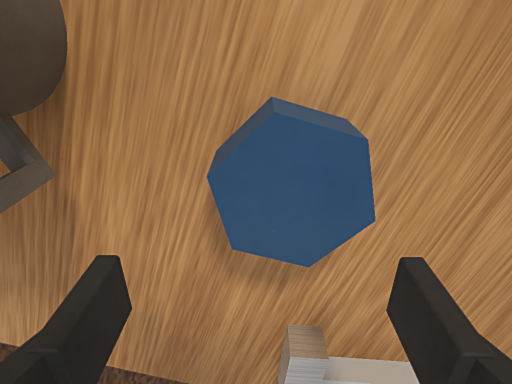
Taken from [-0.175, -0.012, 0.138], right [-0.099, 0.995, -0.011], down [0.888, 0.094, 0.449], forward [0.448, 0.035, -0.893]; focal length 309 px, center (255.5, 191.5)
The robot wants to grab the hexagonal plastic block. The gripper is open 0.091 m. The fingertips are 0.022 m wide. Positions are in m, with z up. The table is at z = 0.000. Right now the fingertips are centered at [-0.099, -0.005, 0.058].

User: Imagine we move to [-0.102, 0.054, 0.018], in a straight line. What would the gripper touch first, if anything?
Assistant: The hexagonal plastic block

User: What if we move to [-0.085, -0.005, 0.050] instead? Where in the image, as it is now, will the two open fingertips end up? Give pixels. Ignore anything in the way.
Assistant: [137, 297] and [373, 298]

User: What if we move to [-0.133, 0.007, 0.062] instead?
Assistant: [152, 205] and [474, 207]

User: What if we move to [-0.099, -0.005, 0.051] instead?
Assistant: [133, 270] and [385, 272]

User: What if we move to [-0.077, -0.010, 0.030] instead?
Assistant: [142, 276] and [343, 277]

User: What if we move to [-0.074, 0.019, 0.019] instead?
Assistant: [209, 269] and [393, 270]

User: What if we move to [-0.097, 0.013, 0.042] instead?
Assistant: [186, 261] and [417, 262]
